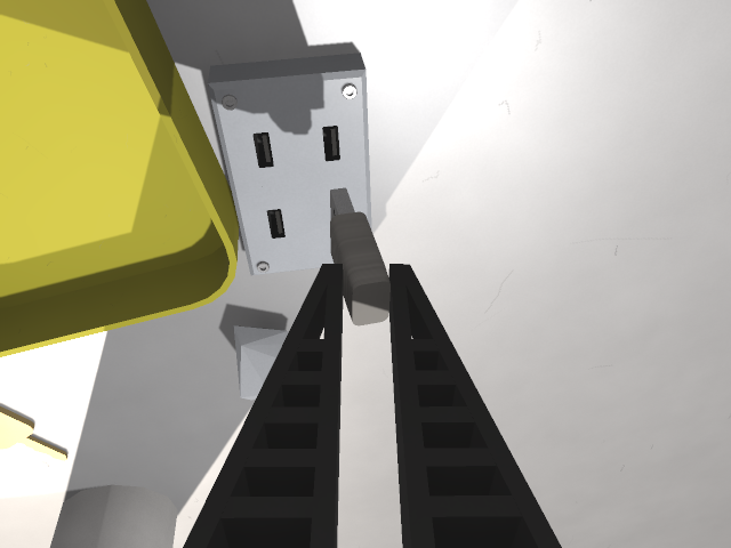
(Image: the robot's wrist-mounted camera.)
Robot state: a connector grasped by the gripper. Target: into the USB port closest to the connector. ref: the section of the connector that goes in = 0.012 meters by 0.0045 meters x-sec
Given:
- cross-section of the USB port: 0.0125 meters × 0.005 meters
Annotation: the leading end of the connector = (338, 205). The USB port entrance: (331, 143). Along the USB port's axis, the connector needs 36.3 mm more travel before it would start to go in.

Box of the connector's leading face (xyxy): [329, 187, 346, 223]
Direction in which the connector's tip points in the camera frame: [-0.24, -0.69, 0.68]
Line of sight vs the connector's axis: 40 degrees
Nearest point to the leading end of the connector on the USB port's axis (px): (343, 208)
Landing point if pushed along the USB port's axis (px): (327, 141)

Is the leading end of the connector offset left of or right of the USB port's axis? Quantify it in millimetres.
Left, 1.2 mm

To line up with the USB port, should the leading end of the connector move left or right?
Right

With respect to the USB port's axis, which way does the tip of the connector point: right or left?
Left

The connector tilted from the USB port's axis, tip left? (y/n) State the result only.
Yes

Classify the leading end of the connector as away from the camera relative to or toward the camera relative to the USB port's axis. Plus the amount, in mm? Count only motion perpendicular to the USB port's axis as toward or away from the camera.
Toward, 1.2 mm

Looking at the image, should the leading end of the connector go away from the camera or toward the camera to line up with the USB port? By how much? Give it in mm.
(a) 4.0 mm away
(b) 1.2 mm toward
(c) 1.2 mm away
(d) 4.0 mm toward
c

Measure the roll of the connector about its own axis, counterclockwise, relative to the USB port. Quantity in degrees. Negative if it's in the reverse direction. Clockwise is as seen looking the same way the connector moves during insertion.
-3

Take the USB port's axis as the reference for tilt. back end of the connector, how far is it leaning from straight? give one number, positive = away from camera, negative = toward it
+4°

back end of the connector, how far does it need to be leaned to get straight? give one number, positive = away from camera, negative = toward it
-4°

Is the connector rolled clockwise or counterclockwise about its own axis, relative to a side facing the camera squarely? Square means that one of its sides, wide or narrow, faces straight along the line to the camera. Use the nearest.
Clockwise
